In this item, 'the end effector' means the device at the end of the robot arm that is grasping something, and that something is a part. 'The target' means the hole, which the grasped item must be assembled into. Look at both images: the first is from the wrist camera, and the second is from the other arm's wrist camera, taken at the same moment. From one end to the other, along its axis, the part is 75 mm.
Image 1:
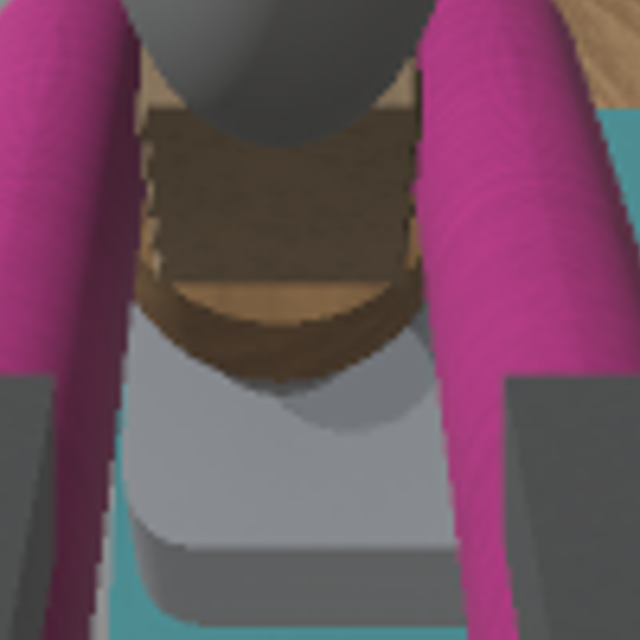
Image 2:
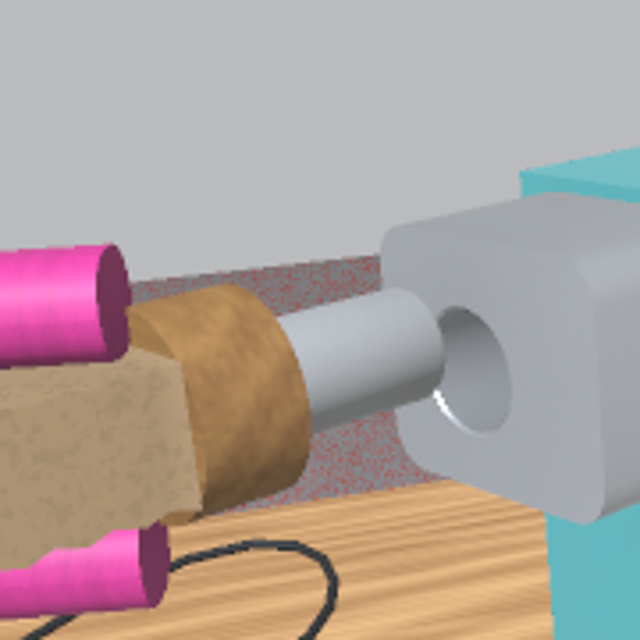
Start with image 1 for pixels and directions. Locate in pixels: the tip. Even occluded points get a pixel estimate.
[280, 299]
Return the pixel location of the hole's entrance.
[350, 316]
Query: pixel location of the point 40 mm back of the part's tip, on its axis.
[280, 55]
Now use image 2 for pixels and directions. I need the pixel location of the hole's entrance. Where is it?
[467, 372]
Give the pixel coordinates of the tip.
[410, 342]
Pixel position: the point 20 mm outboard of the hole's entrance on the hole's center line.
[304, 422]
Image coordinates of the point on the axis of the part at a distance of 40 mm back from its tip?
[29, 451]
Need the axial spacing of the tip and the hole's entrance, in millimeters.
6.2 mm
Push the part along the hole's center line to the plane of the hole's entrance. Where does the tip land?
[458, 329]
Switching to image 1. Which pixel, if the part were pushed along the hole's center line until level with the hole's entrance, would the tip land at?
[280, 329]
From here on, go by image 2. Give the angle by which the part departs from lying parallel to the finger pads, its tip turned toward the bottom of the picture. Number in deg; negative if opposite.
0
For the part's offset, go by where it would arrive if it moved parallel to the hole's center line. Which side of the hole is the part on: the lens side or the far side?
the lens side
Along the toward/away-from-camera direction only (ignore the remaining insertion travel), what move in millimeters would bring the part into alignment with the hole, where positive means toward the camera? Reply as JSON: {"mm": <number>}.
{"mm": -0.7}
